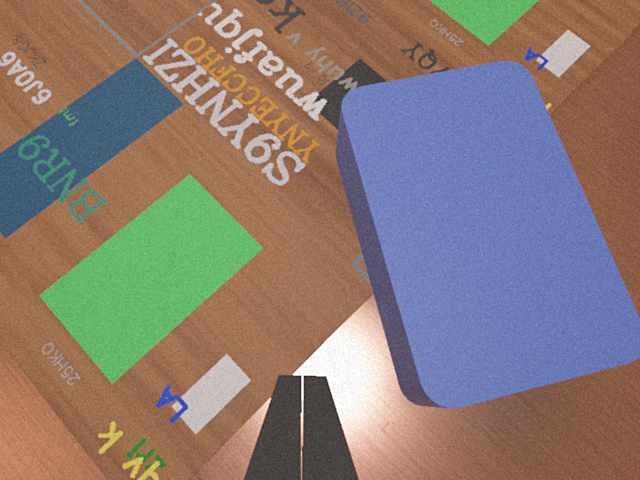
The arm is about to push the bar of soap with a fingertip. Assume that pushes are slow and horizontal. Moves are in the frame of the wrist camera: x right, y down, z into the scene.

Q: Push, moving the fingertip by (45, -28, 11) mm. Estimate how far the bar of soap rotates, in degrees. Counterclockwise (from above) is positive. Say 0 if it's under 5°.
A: 18
